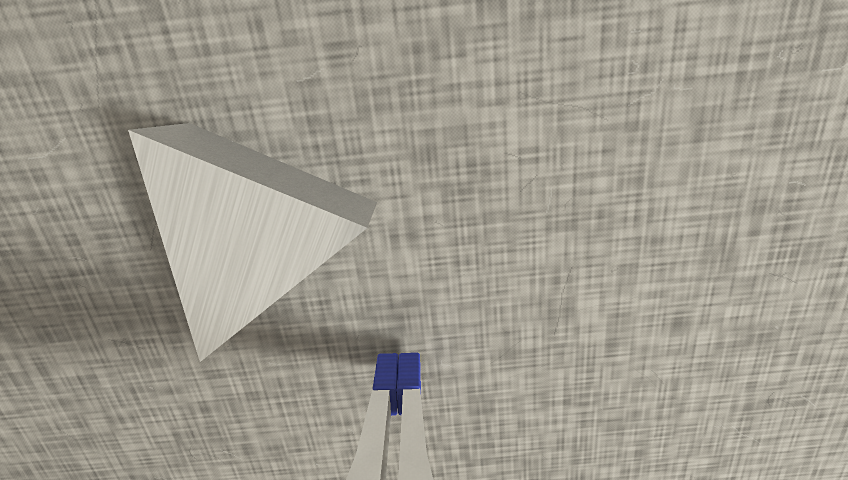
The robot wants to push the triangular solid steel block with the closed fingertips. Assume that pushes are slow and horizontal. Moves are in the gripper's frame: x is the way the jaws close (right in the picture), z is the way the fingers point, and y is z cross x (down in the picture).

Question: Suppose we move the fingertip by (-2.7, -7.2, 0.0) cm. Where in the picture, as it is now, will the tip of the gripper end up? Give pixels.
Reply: (308, 189)

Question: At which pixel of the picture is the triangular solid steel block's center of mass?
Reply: (253, 232)

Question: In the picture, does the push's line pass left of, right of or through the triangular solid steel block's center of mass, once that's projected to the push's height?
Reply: Right of it

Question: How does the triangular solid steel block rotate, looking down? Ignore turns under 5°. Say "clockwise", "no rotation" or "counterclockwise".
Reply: counterclockwise
